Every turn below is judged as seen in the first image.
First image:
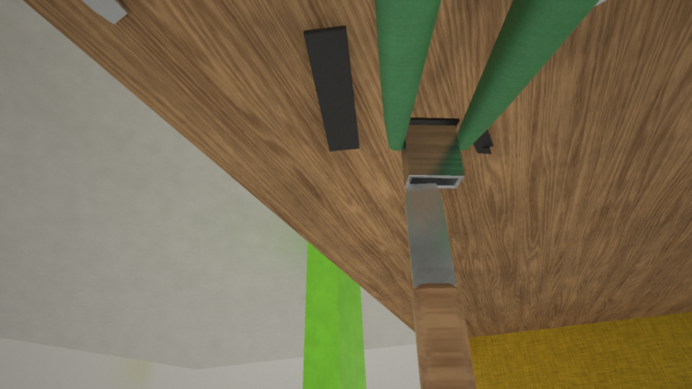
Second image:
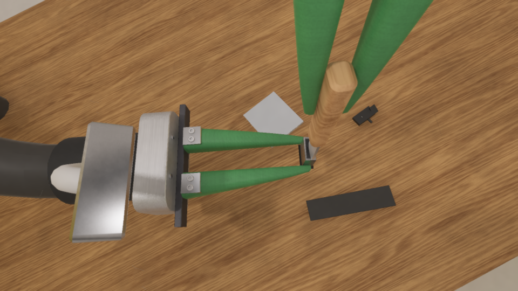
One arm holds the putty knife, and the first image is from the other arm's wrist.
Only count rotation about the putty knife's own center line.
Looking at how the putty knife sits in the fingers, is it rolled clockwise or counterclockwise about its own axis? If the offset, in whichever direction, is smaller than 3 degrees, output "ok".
counterclockwise
